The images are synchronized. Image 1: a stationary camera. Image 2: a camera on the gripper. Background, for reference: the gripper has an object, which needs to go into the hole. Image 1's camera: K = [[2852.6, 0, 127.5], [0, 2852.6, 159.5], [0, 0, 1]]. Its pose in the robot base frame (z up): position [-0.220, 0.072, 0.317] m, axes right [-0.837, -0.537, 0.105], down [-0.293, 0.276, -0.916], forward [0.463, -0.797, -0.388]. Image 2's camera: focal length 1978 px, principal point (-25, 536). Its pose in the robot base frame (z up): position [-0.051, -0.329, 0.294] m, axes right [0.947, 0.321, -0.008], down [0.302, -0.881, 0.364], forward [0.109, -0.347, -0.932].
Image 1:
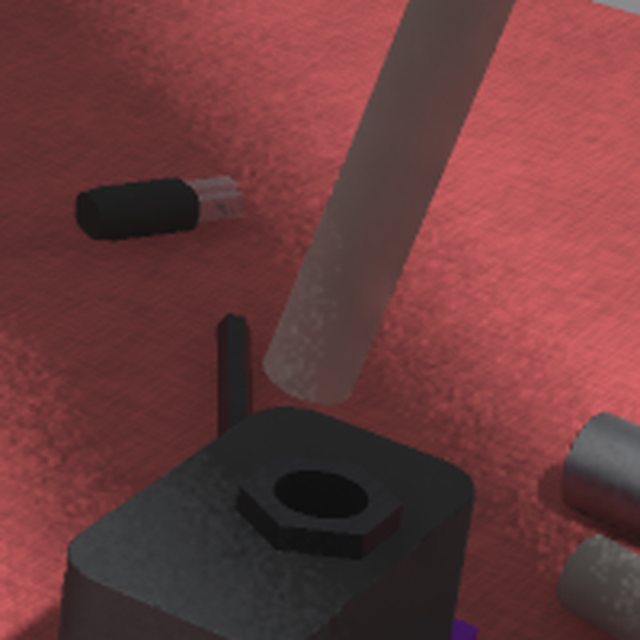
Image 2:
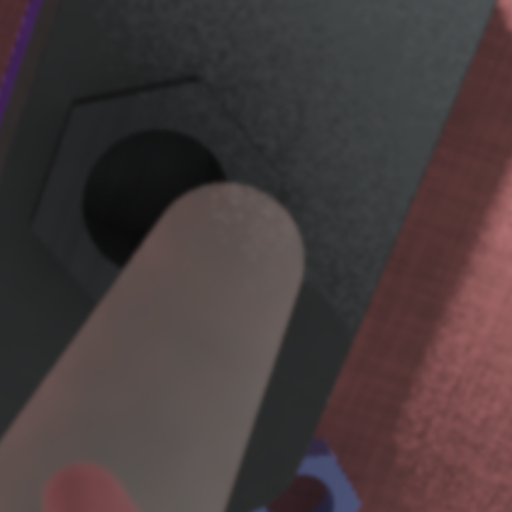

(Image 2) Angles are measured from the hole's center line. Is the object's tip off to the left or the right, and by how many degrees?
The right, 12°
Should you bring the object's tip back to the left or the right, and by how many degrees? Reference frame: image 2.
The left, 12°
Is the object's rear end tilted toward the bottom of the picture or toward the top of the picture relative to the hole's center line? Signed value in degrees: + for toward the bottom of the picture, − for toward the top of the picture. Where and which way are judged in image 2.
-1
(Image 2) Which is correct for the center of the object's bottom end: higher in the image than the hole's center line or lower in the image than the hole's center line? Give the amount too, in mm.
2 mm lower
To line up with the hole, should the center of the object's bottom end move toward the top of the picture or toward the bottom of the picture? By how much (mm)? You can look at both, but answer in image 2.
2 mm up
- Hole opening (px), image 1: (321, 494)
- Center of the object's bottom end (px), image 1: (306, 377)
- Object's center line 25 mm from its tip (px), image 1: (351, 269)
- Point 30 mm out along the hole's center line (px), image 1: (342, 356)
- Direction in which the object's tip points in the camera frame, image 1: [-0.31, 0.85, 0.43]
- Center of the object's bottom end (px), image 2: (225, 260)
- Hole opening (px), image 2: (156, 203)
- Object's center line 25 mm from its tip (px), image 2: (199, 311)
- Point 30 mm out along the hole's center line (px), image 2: (176, 259)
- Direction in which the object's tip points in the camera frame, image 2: [0.22, -0.34, 0.91]
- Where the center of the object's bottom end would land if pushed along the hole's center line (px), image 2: (205, 217)
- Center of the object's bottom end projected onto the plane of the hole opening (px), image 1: (291, 483)
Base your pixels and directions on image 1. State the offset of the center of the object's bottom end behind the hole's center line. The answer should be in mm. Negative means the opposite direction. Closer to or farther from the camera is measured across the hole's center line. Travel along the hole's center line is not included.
+2
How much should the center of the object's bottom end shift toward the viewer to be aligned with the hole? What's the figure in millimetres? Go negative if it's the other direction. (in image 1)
+2
